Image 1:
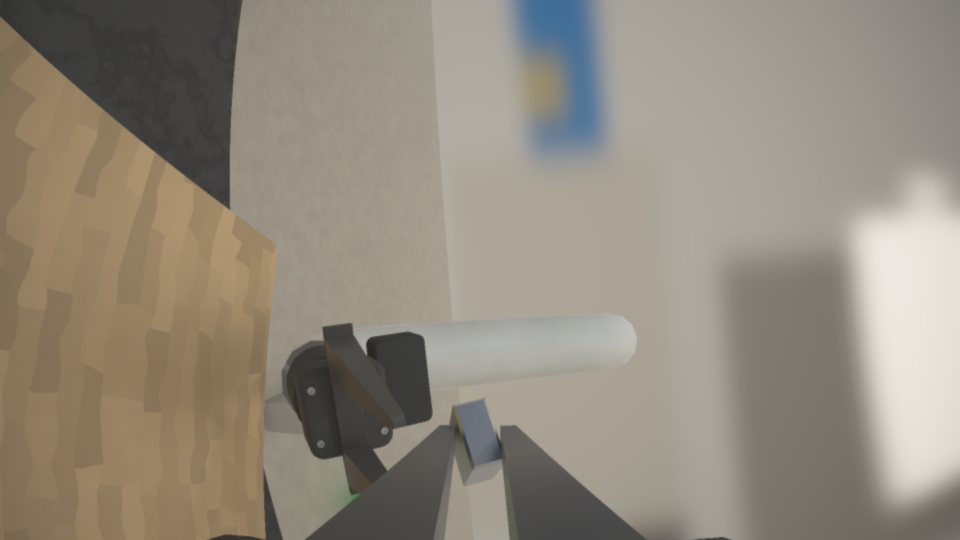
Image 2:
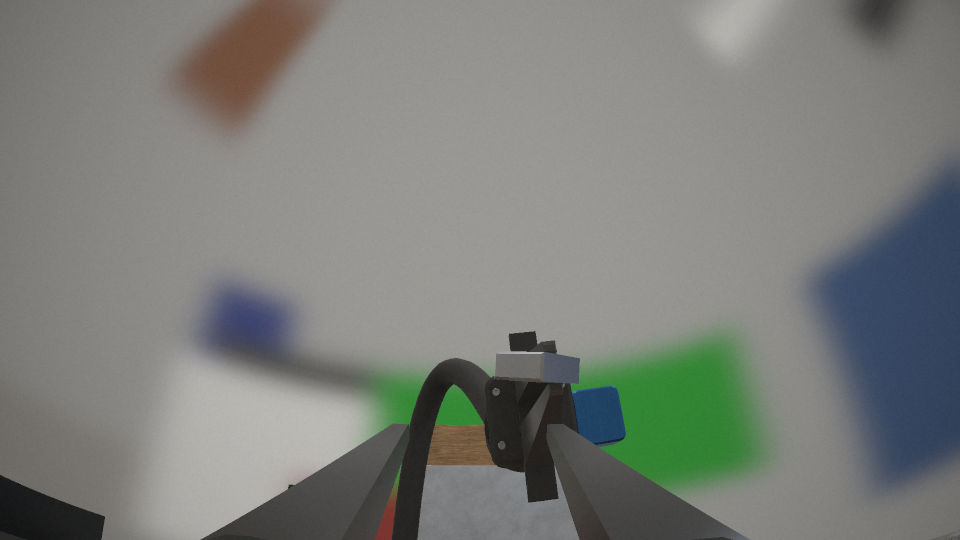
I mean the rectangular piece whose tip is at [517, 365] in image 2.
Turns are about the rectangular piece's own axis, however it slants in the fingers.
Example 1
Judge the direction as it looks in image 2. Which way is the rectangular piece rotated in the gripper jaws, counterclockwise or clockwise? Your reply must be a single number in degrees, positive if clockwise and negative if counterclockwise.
16.9
